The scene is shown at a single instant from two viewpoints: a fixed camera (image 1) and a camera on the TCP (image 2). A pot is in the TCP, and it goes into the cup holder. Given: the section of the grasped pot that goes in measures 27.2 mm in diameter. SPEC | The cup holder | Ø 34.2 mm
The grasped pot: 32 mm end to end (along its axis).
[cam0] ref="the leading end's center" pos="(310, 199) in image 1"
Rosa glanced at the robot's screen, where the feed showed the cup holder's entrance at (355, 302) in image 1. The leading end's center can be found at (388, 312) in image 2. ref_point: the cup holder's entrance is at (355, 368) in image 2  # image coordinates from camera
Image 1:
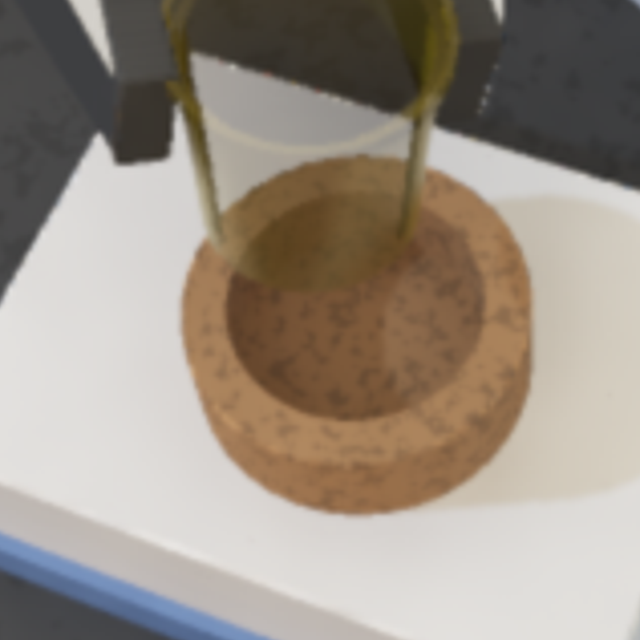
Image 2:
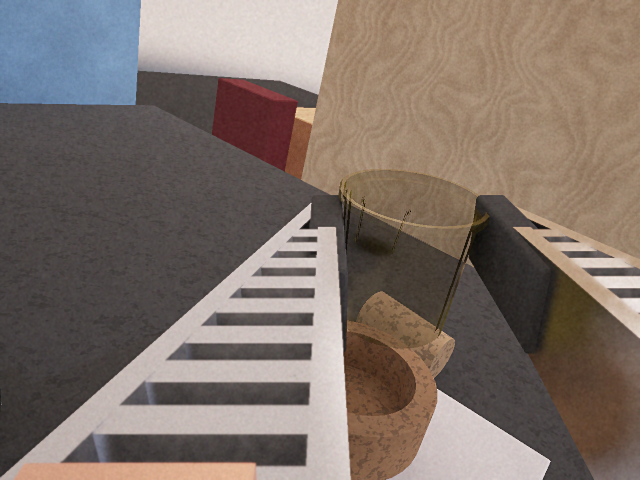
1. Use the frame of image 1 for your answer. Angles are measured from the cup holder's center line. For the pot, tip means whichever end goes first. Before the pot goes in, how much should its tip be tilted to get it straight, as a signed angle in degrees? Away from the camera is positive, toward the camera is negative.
+3°
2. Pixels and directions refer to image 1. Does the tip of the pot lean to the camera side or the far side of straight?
It leans to the camera side, by 3°.
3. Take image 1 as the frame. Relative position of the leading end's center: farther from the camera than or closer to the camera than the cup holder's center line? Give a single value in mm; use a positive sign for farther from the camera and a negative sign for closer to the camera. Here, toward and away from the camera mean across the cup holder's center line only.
3.3
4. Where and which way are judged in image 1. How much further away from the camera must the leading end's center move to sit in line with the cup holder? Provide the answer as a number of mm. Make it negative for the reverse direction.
-3.3
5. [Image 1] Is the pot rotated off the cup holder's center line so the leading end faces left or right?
left
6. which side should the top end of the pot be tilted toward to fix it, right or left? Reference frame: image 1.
left
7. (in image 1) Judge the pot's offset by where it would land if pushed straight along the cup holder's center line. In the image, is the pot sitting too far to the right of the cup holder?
No
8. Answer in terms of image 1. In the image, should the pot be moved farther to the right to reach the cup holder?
Yes
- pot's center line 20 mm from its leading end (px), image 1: (308, 99)
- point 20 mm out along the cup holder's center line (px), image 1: (342, 224)
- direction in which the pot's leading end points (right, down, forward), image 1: [-0.01, 0.57, 0.82]
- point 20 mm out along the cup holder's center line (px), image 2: (373, 308)
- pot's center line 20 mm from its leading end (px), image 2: (403, 242)
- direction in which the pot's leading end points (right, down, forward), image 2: [-0.12, 0.88, 0.45]
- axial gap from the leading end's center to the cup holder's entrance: 21.7 mm
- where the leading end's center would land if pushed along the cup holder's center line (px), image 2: (367, 379)
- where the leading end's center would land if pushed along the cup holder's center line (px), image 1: (325, 285)
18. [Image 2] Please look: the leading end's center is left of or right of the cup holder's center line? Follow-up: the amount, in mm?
3.9 mm right
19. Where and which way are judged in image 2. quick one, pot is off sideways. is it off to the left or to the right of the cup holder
to the right
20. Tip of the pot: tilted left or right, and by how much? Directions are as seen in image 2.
Right by 5°
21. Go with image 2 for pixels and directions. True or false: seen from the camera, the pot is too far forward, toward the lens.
True
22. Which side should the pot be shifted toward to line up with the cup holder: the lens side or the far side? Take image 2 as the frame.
the far side
